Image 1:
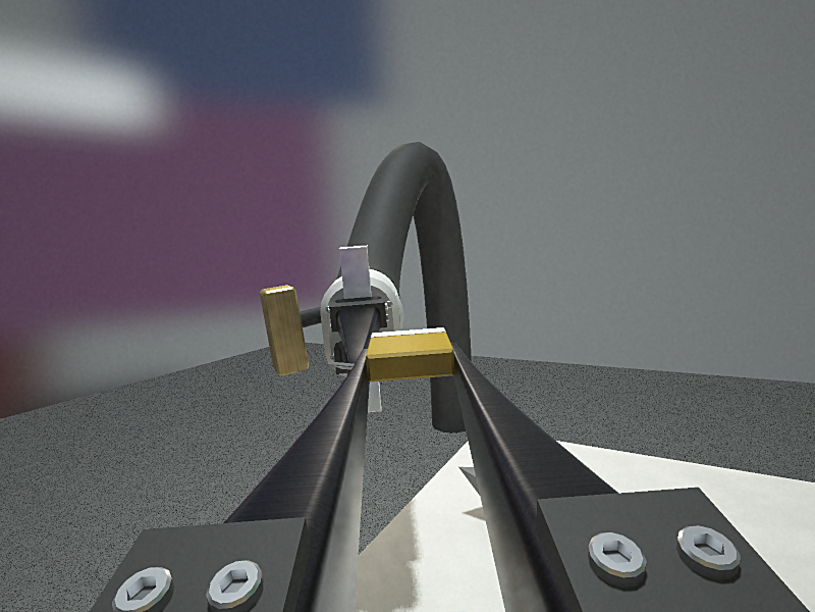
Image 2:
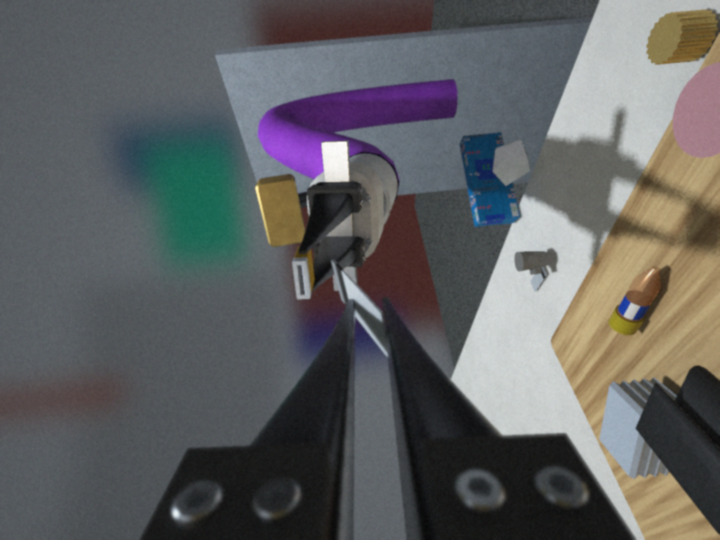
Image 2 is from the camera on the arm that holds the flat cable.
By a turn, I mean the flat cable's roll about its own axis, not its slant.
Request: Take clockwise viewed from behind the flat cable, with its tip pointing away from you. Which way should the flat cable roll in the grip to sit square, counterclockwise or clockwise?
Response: Clockwise
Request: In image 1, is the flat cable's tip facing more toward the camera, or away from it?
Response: Toward
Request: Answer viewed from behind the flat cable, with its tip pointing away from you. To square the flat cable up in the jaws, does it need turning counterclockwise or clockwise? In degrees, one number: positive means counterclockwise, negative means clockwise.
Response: -9
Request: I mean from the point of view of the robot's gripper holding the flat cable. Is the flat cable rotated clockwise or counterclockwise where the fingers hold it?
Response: Counterclockwise
